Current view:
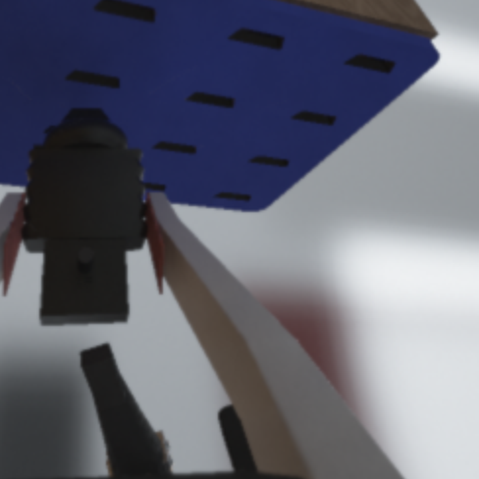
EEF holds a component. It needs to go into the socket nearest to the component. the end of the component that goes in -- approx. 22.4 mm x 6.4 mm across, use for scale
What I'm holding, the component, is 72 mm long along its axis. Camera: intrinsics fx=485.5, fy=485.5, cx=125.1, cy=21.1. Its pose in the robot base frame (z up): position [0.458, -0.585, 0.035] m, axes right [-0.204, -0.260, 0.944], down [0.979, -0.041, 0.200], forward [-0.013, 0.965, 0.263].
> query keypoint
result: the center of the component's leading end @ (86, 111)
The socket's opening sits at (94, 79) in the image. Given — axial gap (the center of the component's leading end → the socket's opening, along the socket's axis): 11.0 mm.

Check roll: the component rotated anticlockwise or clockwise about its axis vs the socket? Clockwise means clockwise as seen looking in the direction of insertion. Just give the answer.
anticlockwise

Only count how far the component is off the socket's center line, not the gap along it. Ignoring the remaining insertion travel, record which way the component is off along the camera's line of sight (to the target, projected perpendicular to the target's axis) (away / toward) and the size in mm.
Away, 6 mm

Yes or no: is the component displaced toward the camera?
No

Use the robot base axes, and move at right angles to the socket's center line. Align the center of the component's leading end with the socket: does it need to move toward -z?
no

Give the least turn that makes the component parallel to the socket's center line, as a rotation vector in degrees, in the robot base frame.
[0, 0, 0]

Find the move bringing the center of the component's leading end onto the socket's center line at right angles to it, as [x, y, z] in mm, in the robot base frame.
[-4.9, -4.6, 1.5]
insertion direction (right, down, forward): [-0.05, -0.70, 0.71]
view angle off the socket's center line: 51°
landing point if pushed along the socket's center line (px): (86, 88)
